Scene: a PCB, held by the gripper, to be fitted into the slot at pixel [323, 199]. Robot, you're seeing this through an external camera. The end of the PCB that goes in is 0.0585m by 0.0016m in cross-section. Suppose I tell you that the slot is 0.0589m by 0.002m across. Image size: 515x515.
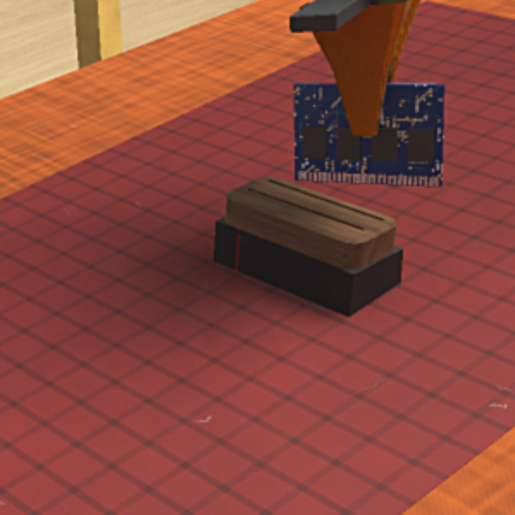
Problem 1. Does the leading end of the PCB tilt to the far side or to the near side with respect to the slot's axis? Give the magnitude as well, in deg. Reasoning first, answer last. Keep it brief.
If it were straight, the PCB would be seen about 67° from end-on
It's seen about 74° from end-on
Its rear end leans 74 - 67 = 7° to the far side, so its leading end points to the near side
Answer: Near side, 7 degrees
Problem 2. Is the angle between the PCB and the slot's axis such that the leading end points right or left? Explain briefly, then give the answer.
Leading end at (366, 183)
10 mm back along its center line: (366, 159)
If it were straight, that would be at (369, 160)
The difference has a component of 2.4 px left
At about 2.6 px/mm, that's 2.4 / 2.6 = 0.9 mm
Its rear end leans asin(0.9 / 10) = 5° that way, so its leading end points right
Answer: Right
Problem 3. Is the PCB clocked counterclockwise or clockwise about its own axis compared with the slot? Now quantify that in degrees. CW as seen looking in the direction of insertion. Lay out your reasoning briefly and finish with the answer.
Across its leading end, its midline runs from (297, 180) to (439, 186)
Matched to the slot, that would run from (309, 173) to (429, 193)
So it's rolled about 21° counterclockwise
Answer: Counterclockwise, 21 degrees
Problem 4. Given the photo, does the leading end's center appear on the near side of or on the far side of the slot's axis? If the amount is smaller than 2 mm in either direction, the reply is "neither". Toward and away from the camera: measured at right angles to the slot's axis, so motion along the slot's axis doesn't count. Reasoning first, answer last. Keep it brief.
Leading end at (366, 183), slot at (323, 199)
Gap along the axis ≈ 13.0 mm
Pushed straight in, it lands at (363, 212)
Its miss has a component of 10.4 px to the near side
Scale that way ≈ 0.97 px/mm
Offset = 10.4 / 0.97 = 10.7 mm
Answer: Near side
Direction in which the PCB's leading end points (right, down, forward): [0.10, 0.93, 0.34]
